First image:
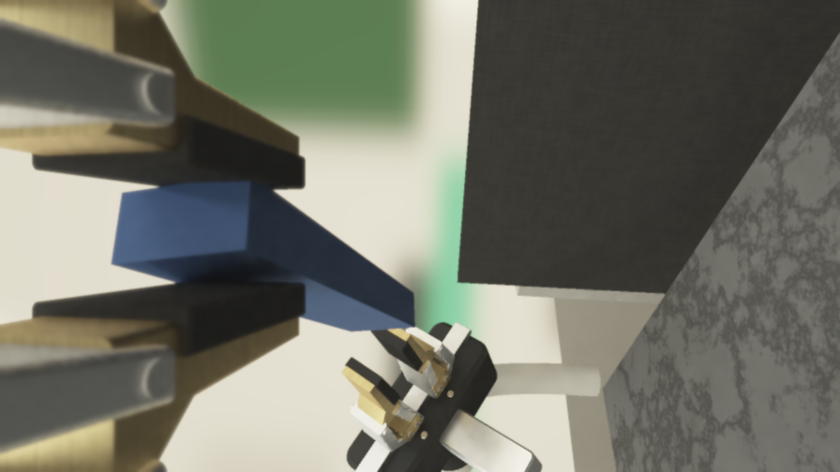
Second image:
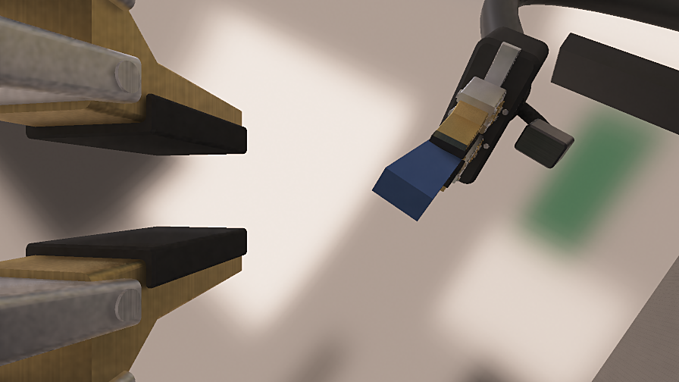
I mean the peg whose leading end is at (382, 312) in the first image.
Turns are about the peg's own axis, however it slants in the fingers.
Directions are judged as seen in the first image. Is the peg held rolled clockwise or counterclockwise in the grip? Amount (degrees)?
counterclockwise, 6°

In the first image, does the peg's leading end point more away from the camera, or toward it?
away

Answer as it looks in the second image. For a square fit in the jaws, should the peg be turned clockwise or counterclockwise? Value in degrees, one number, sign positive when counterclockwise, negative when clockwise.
6

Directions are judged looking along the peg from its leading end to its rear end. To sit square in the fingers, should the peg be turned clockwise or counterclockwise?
counterclockwise

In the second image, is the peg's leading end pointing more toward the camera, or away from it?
toward

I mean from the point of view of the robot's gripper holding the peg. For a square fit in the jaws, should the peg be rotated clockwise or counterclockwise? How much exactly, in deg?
clockwise, 6°
